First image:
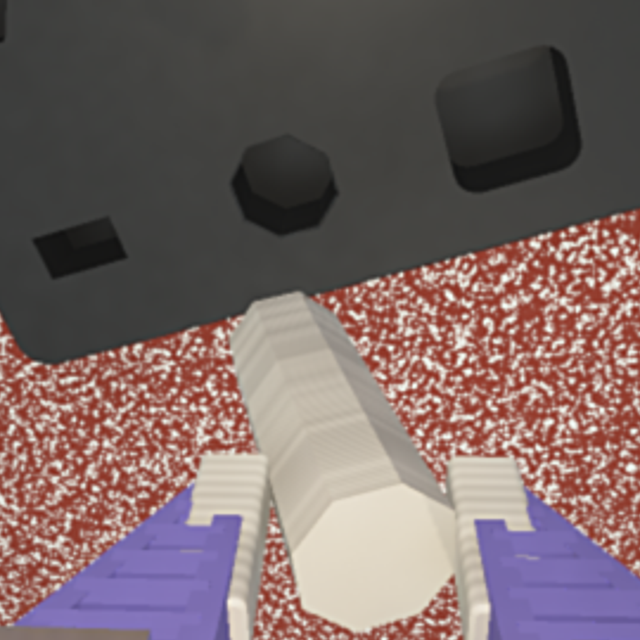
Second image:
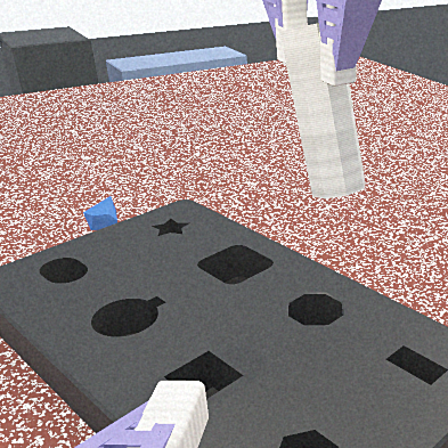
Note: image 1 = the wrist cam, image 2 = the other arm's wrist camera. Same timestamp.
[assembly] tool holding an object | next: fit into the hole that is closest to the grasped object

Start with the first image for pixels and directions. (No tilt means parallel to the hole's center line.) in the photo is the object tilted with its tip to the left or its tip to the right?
left
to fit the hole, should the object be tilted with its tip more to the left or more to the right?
right
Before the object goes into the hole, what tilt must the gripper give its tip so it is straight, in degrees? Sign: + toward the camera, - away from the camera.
+7°
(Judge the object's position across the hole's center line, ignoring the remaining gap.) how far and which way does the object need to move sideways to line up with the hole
4.8 mm left
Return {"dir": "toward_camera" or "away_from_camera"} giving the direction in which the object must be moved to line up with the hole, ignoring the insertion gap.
{"dir": "toward_camera"}
